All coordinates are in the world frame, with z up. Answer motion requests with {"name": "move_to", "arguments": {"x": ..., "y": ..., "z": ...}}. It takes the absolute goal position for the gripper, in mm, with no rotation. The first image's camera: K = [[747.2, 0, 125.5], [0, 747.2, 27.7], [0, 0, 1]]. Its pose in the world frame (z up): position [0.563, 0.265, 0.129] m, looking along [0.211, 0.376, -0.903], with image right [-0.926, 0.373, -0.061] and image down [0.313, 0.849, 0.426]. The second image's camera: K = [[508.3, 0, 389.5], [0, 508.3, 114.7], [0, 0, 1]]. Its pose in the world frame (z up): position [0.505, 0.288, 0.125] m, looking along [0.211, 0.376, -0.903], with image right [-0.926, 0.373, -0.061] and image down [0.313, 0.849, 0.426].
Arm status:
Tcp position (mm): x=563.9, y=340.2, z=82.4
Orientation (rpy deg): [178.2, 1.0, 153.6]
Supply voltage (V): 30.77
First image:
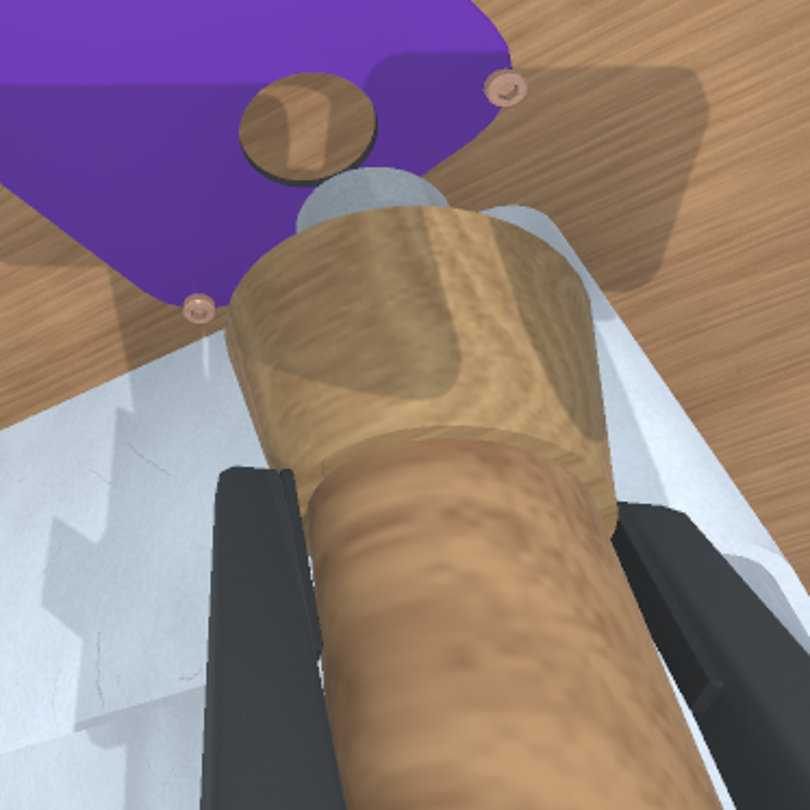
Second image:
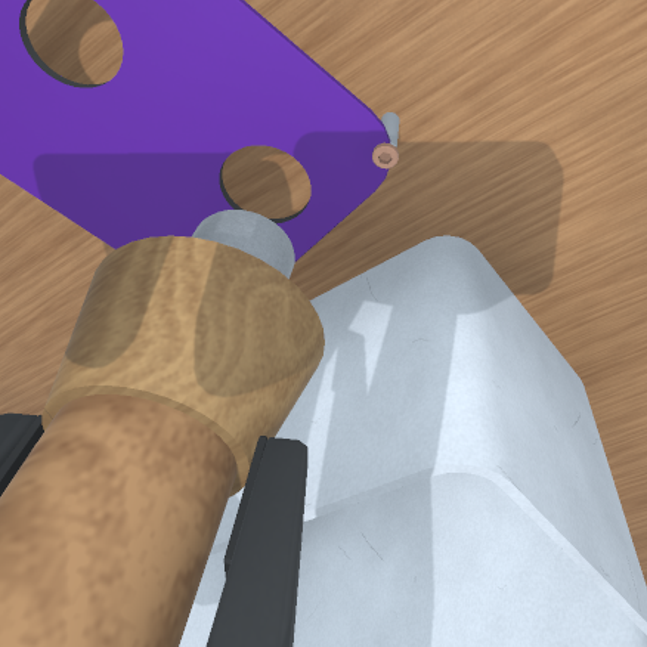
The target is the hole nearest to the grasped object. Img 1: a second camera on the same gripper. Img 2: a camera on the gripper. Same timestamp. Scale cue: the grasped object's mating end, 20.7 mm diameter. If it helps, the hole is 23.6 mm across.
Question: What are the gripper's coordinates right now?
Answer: x=563.9, y=340.2, z=82.4
